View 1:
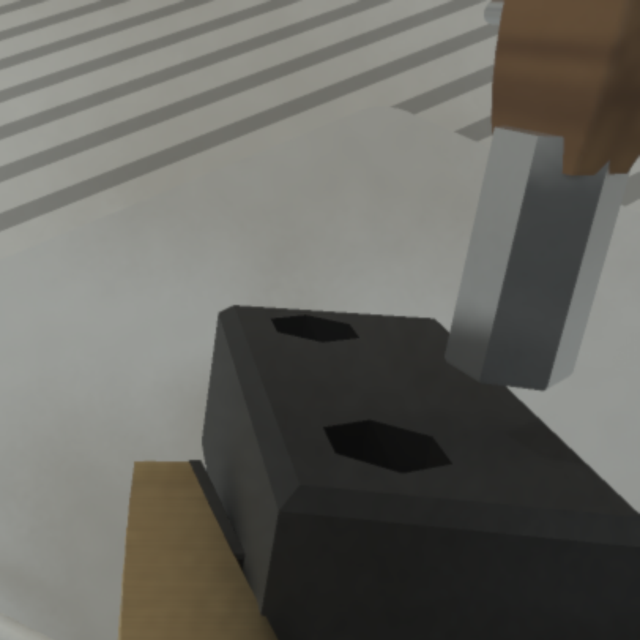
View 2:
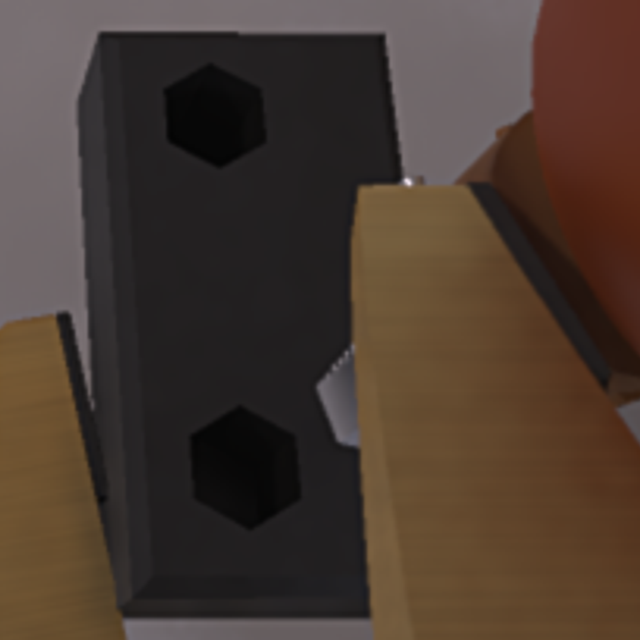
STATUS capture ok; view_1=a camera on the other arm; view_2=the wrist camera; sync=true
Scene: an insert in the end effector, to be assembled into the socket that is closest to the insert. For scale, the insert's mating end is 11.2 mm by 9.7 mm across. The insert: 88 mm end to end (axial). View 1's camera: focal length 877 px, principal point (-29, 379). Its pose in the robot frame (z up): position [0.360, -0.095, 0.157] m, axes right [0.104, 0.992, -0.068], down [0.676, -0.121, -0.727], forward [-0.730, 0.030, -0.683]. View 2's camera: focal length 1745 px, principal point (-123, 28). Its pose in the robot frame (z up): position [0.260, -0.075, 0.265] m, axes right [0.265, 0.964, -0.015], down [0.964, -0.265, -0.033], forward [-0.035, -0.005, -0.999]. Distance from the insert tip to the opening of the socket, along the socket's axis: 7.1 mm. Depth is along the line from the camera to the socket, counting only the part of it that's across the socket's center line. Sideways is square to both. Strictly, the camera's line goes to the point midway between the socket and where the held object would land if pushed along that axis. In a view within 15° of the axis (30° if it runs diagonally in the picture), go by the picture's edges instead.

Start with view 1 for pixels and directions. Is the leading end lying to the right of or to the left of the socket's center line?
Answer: right
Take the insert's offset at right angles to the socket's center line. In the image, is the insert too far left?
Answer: No
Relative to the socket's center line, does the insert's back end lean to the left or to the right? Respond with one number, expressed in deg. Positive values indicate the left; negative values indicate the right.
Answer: 1
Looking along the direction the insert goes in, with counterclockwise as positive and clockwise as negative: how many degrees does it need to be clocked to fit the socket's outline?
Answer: -17°
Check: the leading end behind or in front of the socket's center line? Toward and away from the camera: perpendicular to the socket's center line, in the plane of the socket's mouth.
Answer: behind
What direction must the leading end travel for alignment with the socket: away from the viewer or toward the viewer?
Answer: toward
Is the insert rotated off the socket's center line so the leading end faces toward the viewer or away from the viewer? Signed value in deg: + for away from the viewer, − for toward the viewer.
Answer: 2
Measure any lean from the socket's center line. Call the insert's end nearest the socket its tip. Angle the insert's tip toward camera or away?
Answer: toward
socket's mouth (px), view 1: (385, 444)
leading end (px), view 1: (506, 369)
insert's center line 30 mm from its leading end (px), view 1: (586, 48)
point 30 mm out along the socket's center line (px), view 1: (452, 132)
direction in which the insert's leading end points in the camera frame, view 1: [0.01, 0.92, 0.40]
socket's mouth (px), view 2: (245, 467)
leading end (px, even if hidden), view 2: (373, 400)
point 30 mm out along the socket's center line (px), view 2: (317, 405)
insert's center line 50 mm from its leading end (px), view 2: (548, 278)
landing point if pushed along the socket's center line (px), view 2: (354, 414)
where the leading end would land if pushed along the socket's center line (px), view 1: (489, 433)
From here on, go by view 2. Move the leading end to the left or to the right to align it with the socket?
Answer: left
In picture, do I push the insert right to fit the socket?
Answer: No
